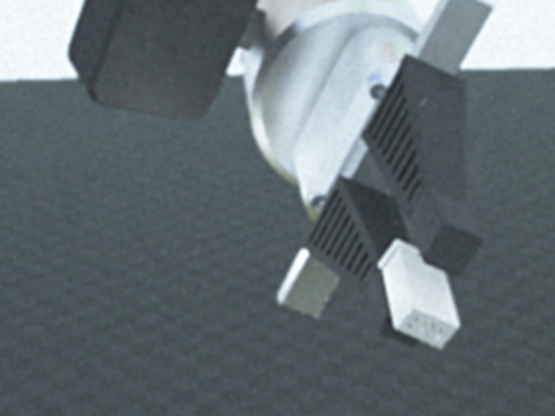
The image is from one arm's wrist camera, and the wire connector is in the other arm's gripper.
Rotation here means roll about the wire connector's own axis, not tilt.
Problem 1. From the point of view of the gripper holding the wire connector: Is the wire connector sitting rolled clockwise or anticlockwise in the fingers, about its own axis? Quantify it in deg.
Anticlockwise, 3°
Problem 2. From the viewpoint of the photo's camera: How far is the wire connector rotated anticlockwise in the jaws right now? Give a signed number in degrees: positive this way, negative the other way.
-3
